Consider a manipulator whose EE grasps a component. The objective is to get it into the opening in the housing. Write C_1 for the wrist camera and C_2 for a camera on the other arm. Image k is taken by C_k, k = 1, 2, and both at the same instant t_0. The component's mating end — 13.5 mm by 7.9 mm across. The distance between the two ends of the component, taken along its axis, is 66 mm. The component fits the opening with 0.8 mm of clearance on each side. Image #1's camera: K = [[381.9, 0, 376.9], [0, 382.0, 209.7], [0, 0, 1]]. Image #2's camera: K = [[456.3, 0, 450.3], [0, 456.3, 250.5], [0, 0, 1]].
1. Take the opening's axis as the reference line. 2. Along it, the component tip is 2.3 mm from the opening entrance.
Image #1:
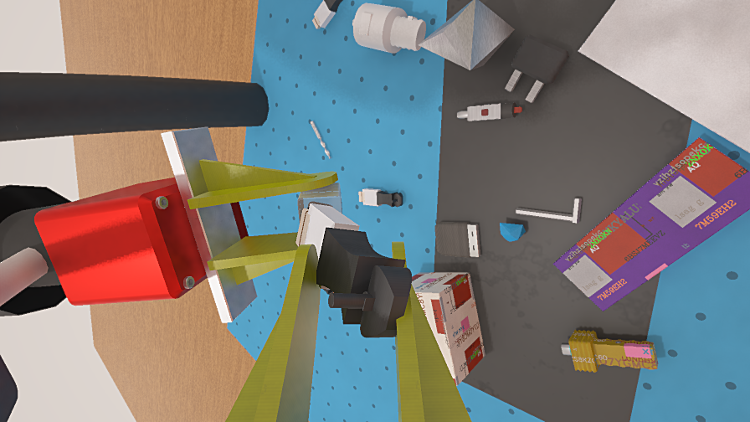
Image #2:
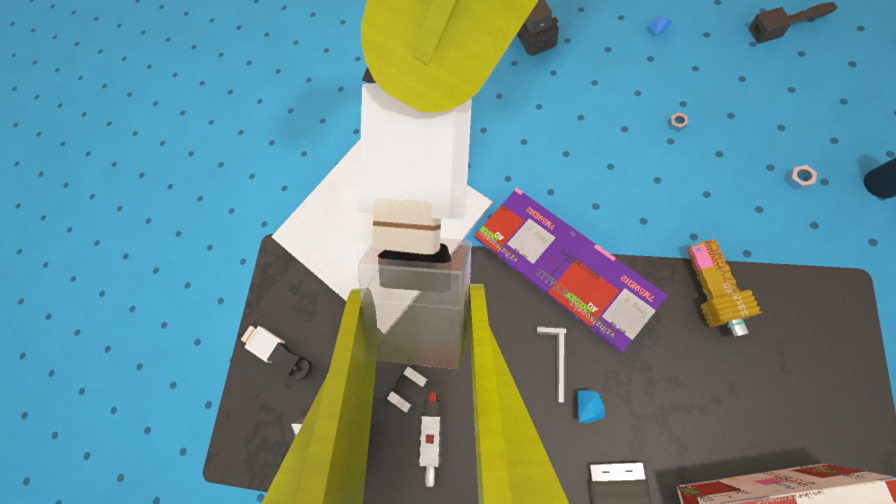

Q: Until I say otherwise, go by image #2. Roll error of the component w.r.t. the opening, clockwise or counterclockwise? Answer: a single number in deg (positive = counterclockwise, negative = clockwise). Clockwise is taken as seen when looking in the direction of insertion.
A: -17

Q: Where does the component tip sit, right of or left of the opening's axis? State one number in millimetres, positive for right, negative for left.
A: -1.5

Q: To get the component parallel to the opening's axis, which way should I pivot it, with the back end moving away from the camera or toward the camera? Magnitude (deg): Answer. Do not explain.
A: toward, 19°

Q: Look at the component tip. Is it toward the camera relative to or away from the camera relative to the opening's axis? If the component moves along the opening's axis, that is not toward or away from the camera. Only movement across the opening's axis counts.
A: toward

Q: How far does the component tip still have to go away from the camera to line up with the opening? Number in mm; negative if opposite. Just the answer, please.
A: 4.0

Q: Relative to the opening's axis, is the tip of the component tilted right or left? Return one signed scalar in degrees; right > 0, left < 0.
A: -4

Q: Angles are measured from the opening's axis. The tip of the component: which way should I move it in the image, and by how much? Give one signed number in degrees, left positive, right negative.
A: -4°
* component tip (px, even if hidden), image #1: (309, 227)
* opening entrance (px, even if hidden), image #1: (321, 225)
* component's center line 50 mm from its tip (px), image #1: (366, 283)
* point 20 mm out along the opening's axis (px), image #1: (320, 245)
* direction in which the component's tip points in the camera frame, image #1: [-0.43, -0.24, 0.87]
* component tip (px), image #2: (410, 249)
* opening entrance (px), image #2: (417, 250)
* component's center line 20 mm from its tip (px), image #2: (414, 147)
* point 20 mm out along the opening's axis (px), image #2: (415, 156)
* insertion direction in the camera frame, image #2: [-0.01, 0.90, 0.43]
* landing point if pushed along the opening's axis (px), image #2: (410, 259)
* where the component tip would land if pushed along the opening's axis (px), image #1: (309, 225)

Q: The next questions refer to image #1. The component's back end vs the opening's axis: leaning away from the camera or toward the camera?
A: toward

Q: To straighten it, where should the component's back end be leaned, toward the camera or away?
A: It should be leaned away from the camera.
